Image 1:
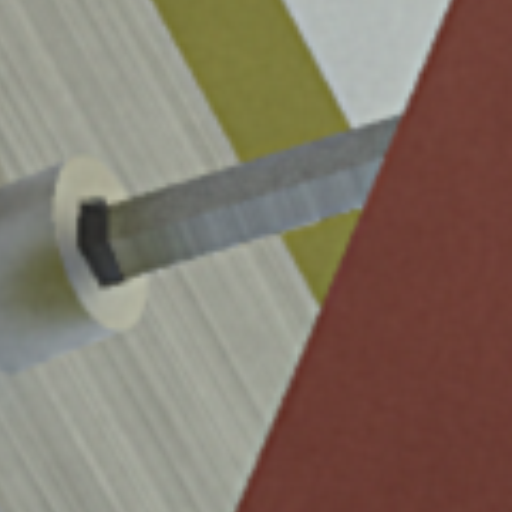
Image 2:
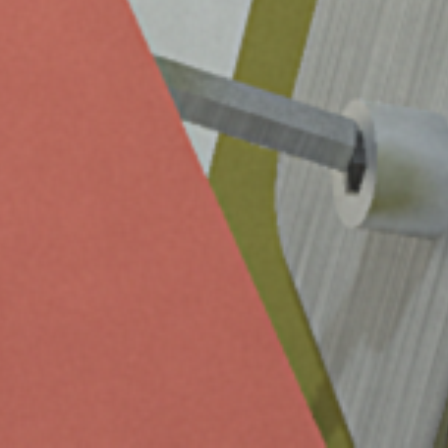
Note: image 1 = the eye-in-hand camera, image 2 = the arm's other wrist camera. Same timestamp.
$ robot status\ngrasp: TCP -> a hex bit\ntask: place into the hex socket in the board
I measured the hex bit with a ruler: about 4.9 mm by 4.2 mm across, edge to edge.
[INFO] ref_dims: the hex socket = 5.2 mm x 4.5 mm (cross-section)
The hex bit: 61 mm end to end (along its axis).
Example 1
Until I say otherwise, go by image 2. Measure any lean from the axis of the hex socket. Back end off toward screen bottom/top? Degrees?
Toward screen top, 8°
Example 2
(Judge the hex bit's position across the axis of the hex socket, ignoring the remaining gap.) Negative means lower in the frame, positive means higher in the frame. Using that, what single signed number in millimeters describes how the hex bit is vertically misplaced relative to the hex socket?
+1.2 mm
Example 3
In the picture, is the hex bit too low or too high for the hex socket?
It's too high in the picture.
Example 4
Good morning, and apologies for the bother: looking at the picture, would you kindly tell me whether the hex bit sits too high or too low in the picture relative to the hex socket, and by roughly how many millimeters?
Too high, by 1.2 mm
